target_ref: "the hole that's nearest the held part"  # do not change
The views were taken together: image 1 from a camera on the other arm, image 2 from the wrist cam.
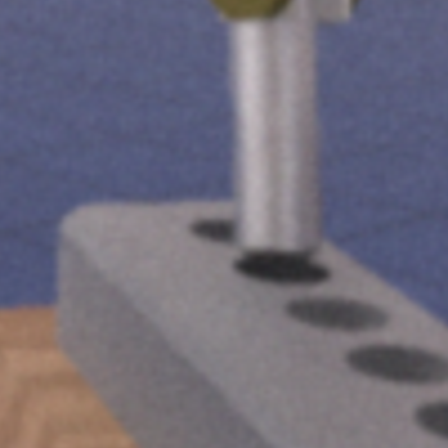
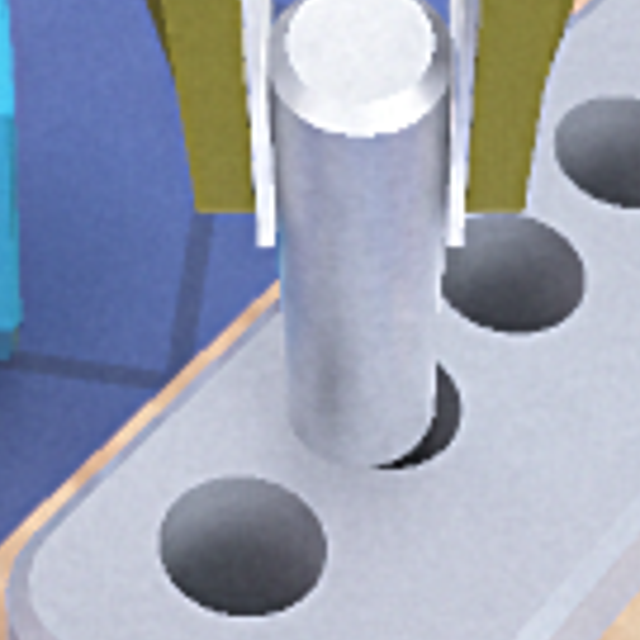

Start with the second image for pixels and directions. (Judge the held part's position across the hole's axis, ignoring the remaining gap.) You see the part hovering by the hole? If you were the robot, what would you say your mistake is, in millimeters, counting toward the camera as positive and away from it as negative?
+2 mm
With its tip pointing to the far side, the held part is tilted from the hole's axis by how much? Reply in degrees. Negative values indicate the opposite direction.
9.6
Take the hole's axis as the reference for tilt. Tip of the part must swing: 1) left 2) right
1
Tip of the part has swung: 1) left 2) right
2
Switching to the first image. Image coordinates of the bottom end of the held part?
(279,256)
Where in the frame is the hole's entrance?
(282,269)
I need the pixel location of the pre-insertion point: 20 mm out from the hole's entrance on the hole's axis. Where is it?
(288,88)
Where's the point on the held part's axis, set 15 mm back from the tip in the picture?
(275,118)
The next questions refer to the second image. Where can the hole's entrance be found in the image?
(381,403)
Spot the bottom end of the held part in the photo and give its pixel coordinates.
(360,410)
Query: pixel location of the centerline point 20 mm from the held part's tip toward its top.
(360,247)
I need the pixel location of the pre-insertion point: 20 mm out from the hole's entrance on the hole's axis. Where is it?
(423,202)
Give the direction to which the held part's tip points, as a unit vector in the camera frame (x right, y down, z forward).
[0.00, 0.35, 0.94]
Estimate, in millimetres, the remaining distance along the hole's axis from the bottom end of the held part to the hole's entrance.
1 mm
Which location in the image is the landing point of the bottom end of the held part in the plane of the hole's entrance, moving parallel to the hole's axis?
(358,417)
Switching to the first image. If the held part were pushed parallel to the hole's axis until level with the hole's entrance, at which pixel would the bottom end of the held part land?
(279,264)
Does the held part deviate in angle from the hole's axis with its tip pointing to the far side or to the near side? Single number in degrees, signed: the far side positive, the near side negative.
-10.2
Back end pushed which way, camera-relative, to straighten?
Toward the camera.
